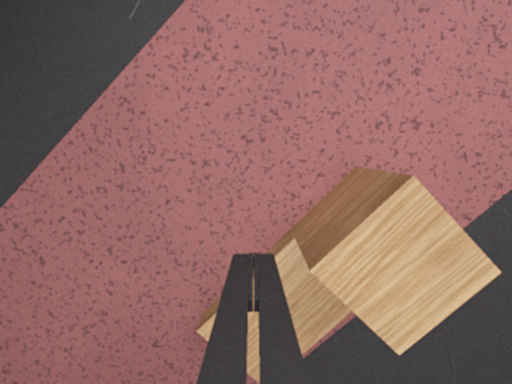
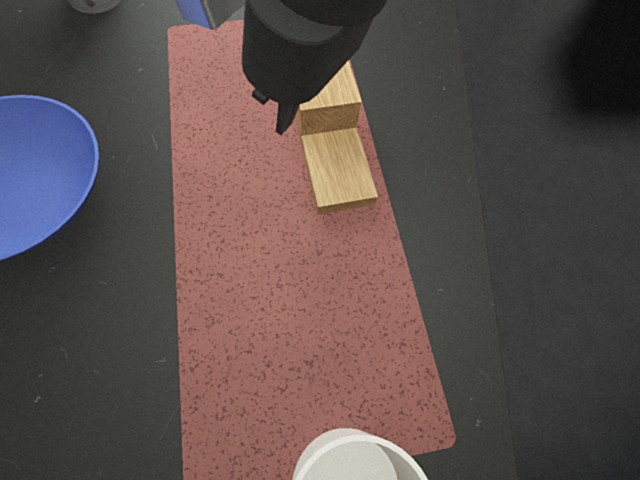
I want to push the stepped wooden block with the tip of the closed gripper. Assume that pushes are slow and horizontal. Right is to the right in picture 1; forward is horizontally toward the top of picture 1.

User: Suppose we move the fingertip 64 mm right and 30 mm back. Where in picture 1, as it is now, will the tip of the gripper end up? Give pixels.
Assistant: [393, 318]

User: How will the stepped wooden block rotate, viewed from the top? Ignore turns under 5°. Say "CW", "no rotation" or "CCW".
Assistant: no rotation

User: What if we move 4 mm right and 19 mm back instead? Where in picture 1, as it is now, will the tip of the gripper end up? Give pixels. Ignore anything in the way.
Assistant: [263, 297]

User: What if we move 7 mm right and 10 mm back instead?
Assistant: [268, 280]
